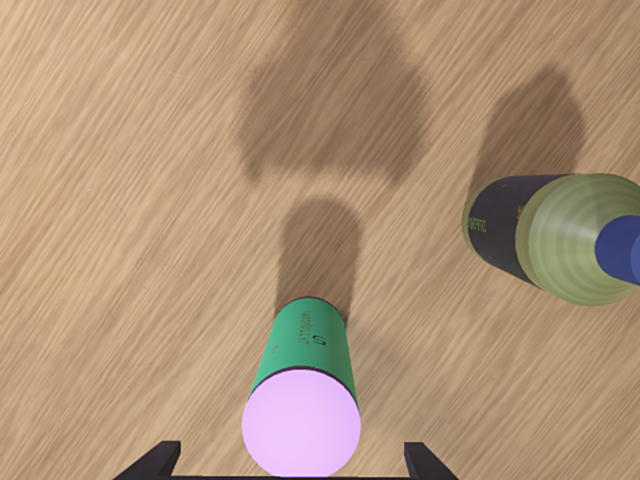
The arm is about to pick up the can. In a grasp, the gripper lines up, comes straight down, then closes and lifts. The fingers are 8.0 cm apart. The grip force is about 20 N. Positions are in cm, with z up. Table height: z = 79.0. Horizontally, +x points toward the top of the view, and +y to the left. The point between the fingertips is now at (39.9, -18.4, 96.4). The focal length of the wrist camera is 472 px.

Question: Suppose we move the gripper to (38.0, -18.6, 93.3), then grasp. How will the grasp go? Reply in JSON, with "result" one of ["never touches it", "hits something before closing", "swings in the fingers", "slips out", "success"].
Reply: {"result": "never touches it"}

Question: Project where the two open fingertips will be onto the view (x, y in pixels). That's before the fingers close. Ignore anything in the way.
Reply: (206, 447) and (393, 448)

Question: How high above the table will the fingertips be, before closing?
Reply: 14.3 cm

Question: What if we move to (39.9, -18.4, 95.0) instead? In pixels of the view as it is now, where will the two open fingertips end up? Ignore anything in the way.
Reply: (191, 425) and (397, 427)
